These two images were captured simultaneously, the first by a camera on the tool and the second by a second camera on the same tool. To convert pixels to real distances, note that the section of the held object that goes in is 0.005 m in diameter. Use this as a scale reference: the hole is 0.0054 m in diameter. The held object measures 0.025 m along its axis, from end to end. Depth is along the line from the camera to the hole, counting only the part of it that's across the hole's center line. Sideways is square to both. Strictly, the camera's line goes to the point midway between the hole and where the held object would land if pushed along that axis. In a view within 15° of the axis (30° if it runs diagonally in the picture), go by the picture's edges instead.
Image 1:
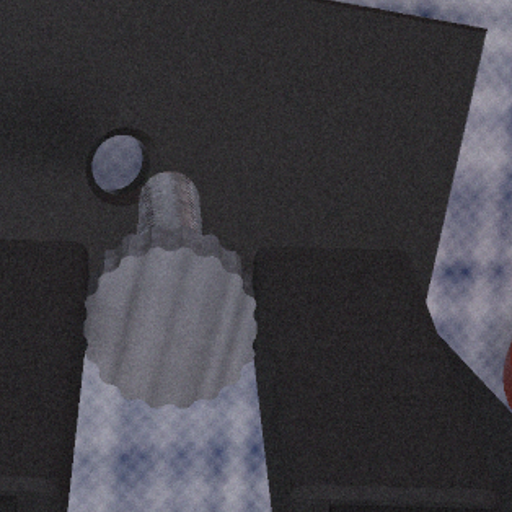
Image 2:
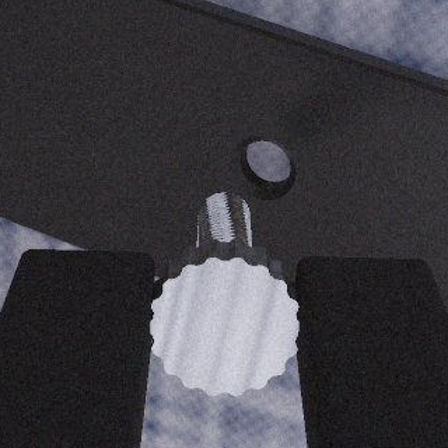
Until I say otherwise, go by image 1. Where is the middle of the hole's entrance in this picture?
(124, 167)
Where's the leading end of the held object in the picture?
(169, 198)
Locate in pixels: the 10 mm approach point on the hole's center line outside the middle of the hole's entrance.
(163, 191)
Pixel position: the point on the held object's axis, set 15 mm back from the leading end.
(169, 270)
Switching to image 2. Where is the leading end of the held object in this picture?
(224, 215)
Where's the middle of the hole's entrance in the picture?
(262, 168)
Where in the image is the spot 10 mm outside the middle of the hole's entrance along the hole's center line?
(229, 209)
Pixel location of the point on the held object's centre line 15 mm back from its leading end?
(224, 277)
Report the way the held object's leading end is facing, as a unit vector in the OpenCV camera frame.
[0.01, -0.35, 0.94]
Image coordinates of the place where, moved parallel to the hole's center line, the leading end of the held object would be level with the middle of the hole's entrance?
(263, 167)
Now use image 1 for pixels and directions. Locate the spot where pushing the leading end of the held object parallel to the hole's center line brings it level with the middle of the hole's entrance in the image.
(123, 169)
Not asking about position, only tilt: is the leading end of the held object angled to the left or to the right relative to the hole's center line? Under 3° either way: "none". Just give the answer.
right
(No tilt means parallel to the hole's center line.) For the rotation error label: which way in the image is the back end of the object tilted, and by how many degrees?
Left, 20°
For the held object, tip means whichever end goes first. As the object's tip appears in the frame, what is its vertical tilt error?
Tip tilted up
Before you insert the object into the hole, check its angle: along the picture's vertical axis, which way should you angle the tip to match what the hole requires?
Down
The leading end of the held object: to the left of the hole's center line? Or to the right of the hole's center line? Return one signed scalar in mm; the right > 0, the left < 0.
-0.1
